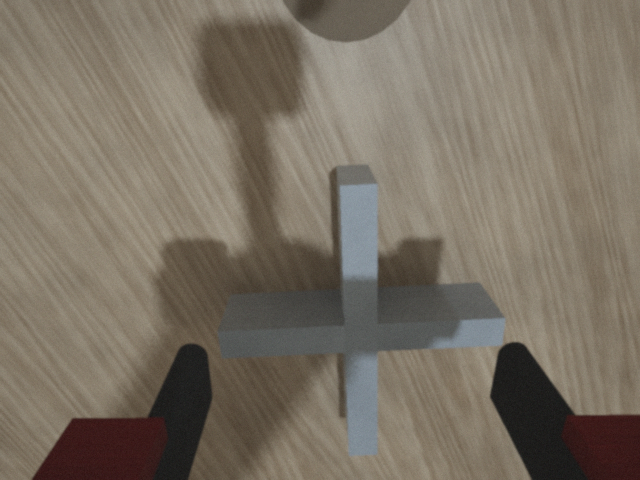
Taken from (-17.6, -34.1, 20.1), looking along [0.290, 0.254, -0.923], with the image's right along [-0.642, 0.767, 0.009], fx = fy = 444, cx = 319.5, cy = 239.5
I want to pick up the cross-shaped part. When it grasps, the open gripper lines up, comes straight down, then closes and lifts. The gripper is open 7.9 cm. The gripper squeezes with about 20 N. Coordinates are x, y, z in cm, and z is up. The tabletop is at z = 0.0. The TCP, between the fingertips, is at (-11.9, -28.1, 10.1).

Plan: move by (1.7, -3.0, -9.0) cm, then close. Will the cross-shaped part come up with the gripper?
No

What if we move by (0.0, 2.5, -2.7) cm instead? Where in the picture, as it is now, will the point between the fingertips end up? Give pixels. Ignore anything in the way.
(400, 359)

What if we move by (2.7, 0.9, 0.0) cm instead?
(315, 444)

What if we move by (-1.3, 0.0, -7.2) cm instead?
(359, 241)

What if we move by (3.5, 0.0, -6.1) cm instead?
(287, 329)

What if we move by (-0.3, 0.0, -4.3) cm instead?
(348, 290)

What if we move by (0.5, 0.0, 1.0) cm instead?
(342, 410)
